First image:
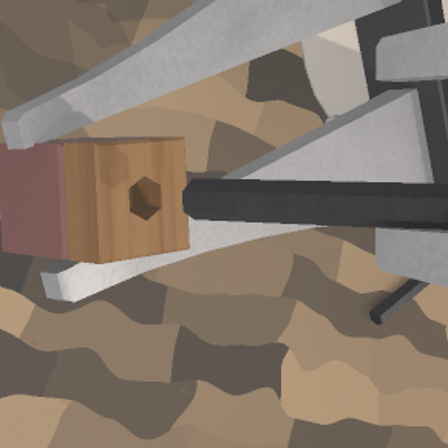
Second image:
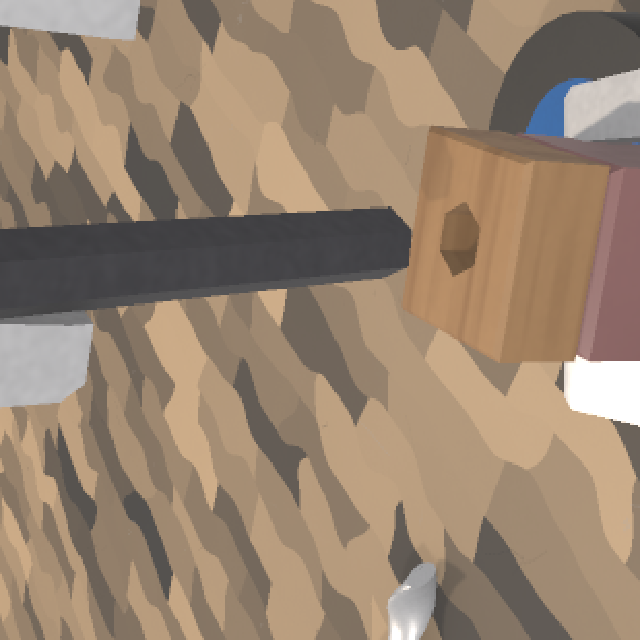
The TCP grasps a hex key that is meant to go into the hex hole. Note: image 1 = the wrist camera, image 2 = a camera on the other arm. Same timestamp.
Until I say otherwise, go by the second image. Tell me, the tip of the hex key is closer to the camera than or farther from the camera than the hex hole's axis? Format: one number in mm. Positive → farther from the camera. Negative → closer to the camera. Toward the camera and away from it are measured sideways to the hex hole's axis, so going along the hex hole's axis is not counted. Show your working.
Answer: The second image: leading end at (390, 242), hex hole at (459, 239)
The first image: leading end at (191, 198), hex hole at (145, 198)
Let g be the gap along the axis, d the offset away from the second image's camera, and s the offset downward in the second image
s ≈ 0.4 mm
In the second image it looks 4.7 mm out along the axis: 0.84 g + 0.55 d = 4.7
In the first image it looks 5.3 mm out along the axis: 0.6 g - 0.75 d + 0.28 s = 5.3
Solving: g = 6.6 mm, d = -1.6 mm
Answer: -1.6
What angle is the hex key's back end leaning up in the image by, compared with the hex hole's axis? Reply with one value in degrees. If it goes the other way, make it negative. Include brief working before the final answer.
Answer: Leading end at (390, 242)
20 mm back along its center line: (150, 262)
If it were straight, that would be at (105, 231)
The difference has a component of 28.4 px down in the image
At about 16.91 px/mm, that's 28.4 / 16.91 = 1.7 mm
Its back end leans asin(1.7 / 20) = 5° that way, so its leading end points up in the image
Answer: -5
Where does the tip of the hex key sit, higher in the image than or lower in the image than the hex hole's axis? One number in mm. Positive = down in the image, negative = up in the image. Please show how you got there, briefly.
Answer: Leading end at (390, 242), hex hole at (459, 239)
Gap along the axis ≈ 6.7 mm
Pushed straight in, it lands at (472, 245)
Its miss has a component of 5.7 px down in the image
Scale that way ≈ 14.13 px/mm
Offset = 5.7 / 14.13 = 0.4 mm
Answer: 0.4
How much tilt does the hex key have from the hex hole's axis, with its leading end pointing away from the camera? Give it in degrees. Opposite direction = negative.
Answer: 16
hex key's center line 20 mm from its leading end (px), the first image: (343, 203)
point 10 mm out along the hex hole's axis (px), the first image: (198, 201)
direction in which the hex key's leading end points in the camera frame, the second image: [0.66, -0.06, 0.75]
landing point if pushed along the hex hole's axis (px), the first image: (156, 197)
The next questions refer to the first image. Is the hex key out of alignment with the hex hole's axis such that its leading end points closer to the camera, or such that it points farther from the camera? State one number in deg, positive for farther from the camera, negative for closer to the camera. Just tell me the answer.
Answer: -16
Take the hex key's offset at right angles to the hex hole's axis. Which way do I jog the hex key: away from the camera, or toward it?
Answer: toward
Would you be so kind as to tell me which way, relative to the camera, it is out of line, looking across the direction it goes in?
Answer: Away from the camera
